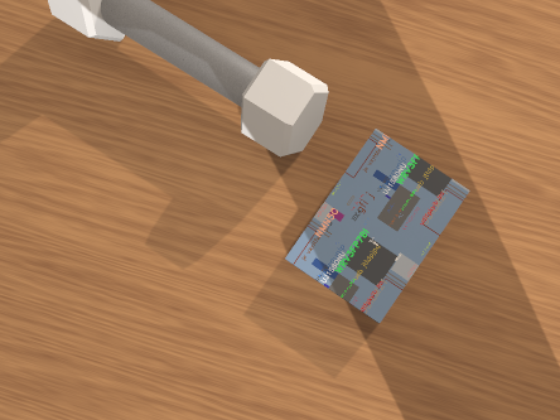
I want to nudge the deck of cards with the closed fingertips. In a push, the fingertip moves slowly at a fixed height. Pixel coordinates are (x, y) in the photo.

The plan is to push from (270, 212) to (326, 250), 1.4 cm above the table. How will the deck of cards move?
It slides, and turns counterclockwise by about 20° (seen from above).
